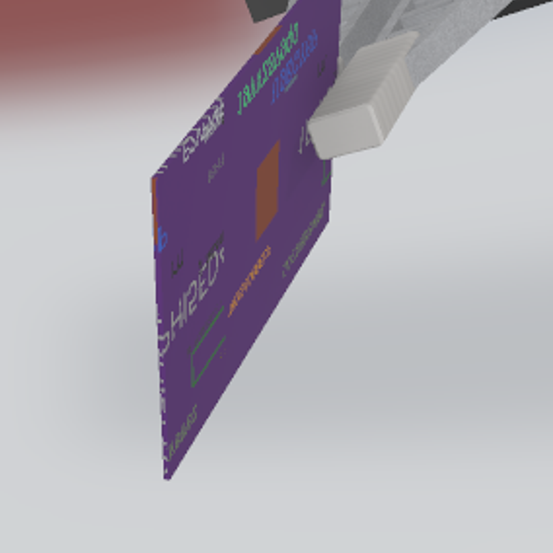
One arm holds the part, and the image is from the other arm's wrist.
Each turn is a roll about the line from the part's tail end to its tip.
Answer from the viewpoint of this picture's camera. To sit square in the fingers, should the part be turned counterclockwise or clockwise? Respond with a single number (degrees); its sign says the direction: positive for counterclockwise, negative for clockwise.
+20

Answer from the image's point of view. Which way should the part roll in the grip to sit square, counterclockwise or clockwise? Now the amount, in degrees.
Counterclockwise, 20°
